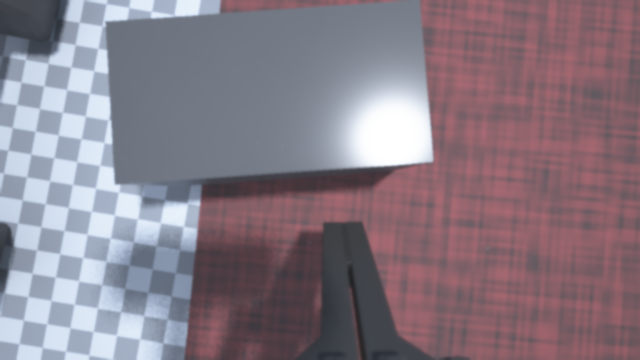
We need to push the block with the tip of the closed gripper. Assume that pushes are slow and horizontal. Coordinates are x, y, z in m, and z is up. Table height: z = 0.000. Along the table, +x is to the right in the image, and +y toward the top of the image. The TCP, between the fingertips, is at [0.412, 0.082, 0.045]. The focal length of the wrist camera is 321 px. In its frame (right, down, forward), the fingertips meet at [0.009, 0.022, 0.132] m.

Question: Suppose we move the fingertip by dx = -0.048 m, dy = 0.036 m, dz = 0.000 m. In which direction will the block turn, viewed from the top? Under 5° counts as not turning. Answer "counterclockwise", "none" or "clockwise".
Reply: clockwise

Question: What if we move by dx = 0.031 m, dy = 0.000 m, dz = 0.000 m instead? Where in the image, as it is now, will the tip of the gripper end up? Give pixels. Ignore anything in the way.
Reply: [417, 233]
